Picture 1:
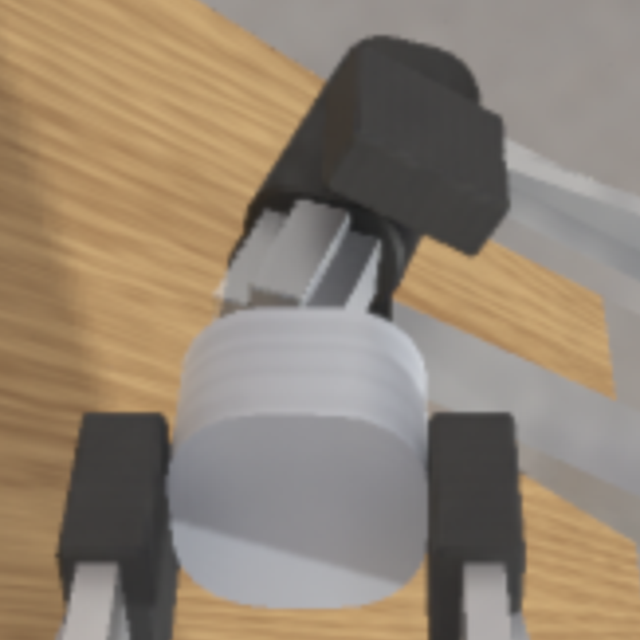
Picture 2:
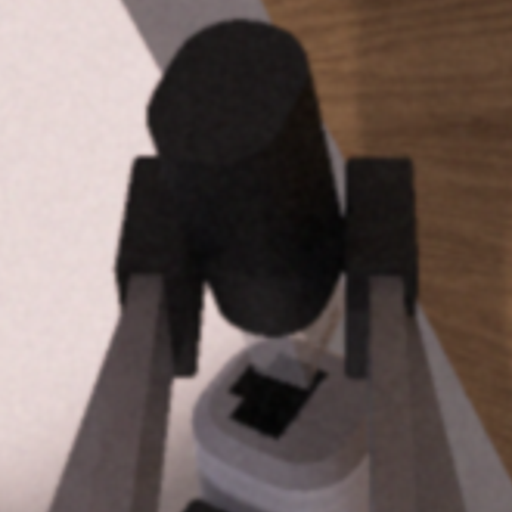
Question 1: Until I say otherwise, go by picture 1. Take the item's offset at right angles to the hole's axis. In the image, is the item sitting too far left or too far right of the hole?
Left
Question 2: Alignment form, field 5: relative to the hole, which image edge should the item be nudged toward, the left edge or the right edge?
Right edge
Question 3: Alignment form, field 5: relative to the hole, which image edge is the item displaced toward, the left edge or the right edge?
Left edge
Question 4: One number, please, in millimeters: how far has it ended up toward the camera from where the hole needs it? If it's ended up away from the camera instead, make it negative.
-1.4 mm
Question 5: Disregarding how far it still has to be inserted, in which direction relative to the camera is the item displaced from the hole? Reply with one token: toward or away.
away
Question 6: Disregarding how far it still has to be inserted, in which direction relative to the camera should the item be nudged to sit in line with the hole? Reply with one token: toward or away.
toward
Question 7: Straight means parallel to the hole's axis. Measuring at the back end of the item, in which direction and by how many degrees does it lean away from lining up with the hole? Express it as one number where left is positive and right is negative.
-16°
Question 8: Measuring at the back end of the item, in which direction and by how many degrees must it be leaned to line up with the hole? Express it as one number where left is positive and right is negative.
+16°
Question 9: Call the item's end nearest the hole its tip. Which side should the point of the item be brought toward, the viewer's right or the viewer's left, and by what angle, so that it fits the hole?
The viewer's right, 16°
